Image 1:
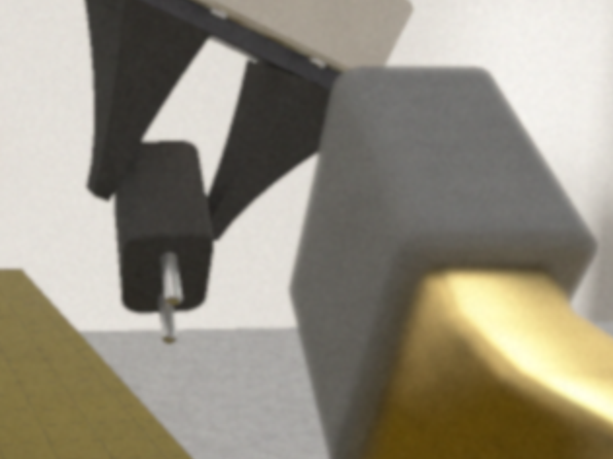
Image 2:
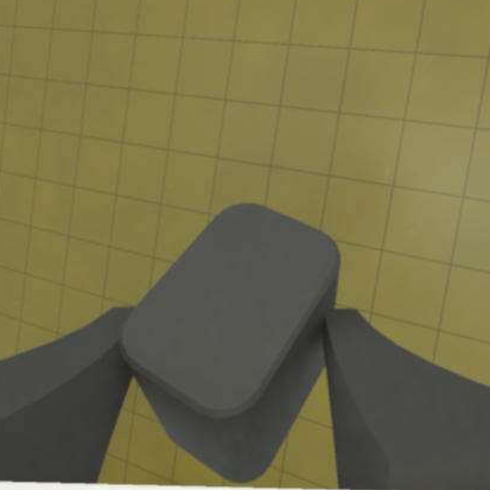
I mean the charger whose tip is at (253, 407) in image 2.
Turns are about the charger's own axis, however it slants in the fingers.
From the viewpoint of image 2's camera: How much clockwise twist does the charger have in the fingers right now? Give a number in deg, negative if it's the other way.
31

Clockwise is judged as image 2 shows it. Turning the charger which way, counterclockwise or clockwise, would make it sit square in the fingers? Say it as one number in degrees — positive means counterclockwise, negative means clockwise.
31

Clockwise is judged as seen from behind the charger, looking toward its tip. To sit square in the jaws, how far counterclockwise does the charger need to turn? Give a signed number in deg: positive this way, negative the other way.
31

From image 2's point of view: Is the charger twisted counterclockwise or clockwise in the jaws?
Clockwise
